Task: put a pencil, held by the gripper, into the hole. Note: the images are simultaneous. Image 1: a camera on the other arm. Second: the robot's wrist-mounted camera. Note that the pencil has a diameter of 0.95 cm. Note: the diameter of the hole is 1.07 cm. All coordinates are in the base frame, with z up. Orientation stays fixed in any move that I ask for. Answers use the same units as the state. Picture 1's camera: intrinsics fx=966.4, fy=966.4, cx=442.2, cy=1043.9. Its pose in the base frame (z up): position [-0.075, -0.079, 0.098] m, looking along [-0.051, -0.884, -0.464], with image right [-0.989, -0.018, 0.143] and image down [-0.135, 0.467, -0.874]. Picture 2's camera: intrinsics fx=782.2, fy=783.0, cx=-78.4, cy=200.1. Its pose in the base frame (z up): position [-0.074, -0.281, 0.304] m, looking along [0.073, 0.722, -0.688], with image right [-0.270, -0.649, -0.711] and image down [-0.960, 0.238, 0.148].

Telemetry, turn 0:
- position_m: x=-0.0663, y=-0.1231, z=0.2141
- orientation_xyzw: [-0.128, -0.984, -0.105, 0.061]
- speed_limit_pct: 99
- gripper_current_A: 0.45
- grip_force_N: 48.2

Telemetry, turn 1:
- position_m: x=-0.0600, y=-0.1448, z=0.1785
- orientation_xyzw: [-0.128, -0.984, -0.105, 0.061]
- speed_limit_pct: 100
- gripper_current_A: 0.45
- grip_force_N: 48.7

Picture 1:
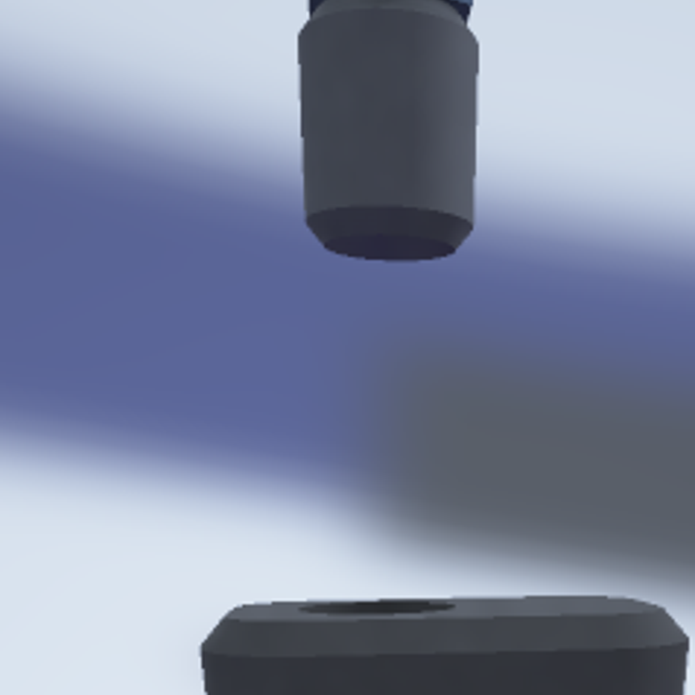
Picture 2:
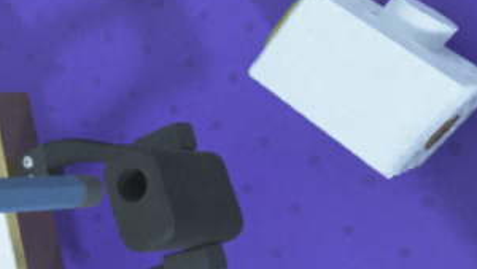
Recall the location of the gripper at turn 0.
x=-0.0663, y=-0.1231, z=0.2141
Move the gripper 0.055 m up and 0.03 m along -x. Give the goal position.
x=-0.0900, y=-0.1448, z=0.2335
